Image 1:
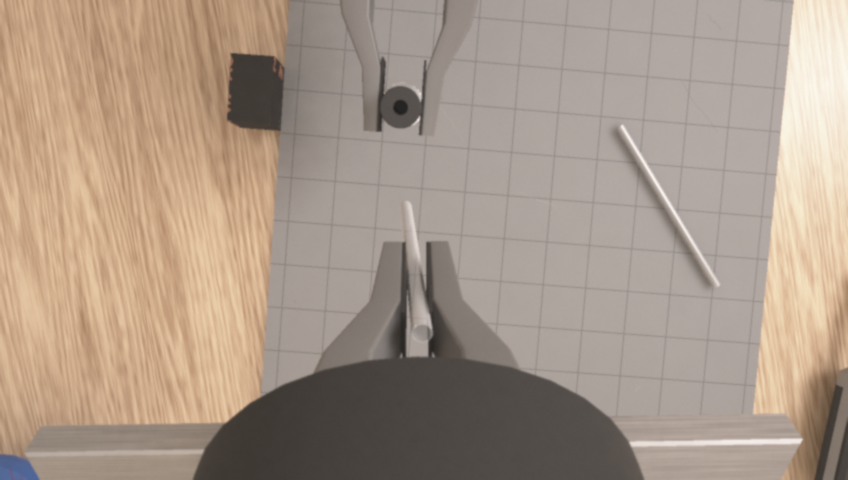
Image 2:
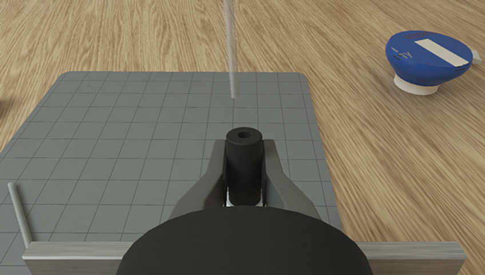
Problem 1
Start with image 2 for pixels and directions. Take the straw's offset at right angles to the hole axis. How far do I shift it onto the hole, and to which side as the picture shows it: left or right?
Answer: 3.4 mm to the right

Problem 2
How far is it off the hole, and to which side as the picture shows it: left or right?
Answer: 3.4 mm to the left

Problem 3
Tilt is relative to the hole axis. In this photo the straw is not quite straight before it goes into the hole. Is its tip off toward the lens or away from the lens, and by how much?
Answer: Toward the lens, 4°

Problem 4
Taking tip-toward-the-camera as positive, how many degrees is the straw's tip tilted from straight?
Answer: 4 degrees

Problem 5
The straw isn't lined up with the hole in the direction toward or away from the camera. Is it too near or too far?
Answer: Too far

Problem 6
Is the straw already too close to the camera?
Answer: No

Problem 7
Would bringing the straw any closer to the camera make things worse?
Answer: No

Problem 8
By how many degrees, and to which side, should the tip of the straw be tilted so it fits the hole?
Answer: 3° to the left

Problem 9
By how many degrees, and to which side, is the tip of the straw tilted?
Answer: 3° to the right

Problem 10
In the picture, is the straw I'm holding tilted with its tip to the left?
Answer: No
